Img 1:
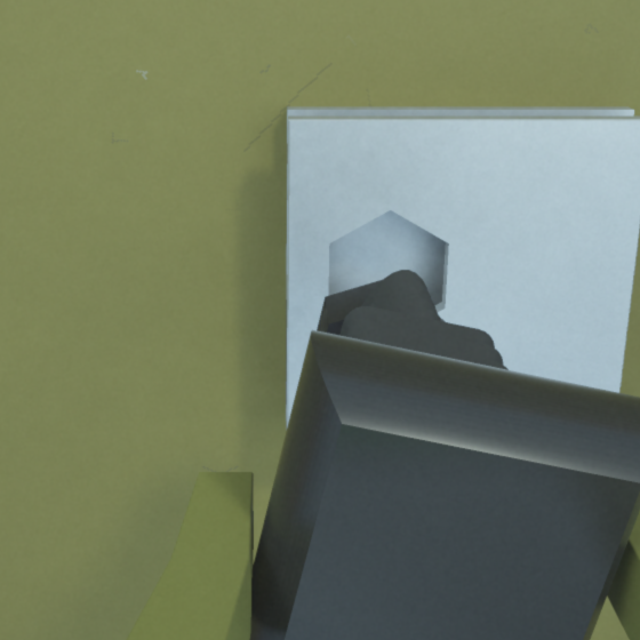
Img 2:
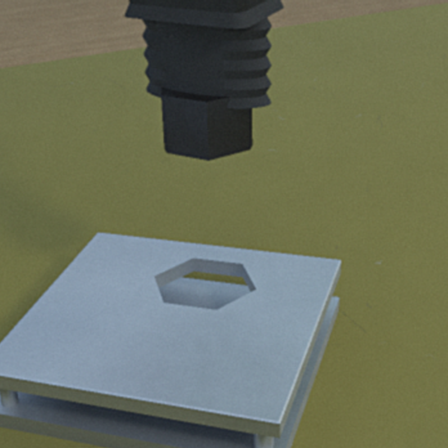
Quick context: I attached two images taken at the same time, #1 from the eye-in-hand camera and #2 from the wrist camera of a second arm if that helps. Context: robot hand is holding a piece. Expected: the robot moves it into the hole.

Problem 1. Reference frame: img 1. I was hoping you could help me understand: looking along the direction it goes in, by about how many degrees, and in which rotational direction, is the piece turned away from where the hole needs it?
12° clockwise
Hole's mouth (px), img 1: x=387, y=276
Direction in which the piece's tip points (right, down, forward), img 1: [0.00, -0.34, 0.94]
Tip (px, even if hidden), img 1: x=375, y=339

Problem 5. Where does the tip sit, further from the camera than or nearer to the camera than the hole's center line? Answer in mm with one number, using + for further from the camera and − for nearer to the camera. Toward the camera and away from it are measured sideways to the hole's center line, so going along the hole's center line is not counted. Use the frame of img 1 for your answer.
-3
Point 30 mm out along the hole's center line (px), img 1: x=402, y=318
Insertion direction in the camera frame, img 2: [0.05, 0.85, 0.53]
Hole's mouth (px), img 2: x=204, y=282
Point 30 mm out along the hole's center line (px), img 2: x=200, y=194
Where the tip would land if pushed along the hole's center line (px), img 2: x=212, y=272
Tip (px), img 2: x=208, y=142
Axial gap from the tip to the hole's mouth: 44 mm
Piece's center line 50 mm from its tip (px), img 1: x=404, y=452
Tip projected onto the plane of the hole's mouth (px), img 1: x=359, y=274

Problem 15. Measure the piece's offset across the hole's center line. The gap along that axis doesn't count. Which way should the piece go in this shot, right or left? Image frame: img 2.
It should go left.

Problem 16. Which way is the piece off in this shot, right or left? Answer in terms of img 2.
It's off to the right.
